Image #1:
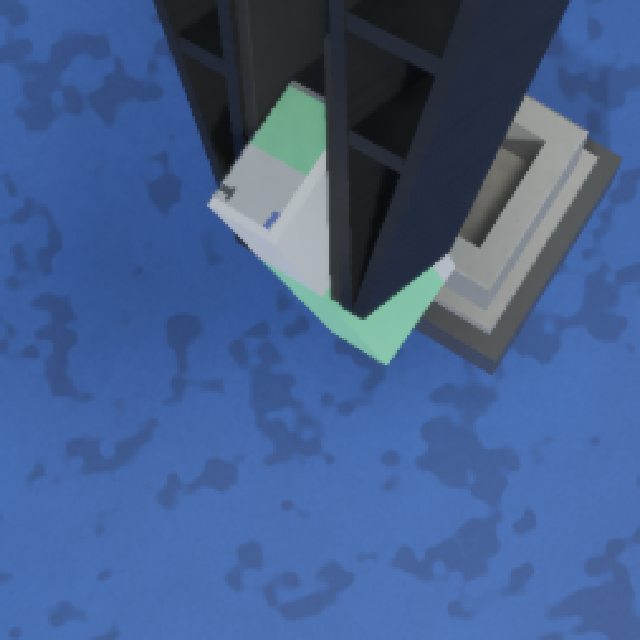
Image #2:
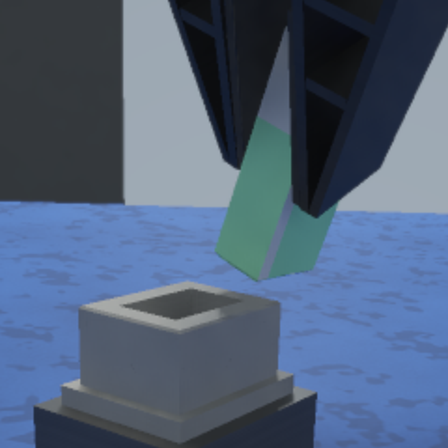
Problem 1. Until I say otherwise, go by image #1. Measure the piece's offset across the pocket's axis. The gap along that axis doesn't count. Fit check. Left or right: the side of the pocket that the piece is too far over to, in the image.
Left

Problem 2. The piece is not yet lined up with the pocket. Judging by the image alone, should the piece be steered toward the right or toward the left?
Toward the right

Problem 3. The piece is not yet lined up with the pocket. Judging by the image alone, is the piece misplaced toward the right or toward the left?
Toward the left

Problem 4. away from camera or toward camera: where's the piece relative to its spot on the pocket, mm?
toward camera, 17.4 mm

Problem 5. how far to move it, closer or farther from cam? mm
farther, 17.4 mm

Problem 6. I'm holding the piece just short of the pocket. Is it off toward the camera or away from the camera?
It's off toward the camera.

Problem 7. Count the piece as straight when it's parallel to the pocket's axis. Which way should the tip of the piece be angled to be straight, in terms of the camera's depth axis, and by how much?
Away from the camera, 10.5°

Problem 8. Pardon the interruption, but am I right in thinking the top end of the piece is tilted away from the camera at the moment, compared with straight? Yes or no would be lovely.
Yes

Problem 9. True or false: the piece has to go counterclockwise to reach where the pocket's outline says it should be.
True.

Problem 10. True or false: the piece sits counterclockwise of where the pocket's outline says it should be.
False.

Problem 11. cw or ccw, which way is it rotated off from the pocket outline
cw

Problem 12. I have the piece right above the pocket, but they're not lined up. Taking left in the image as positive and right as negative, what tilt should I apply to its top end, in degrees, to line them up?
-15.9°

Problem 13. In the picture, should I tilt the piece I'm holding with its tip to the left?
Yes

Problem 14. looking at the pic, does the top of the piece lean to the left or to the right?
left
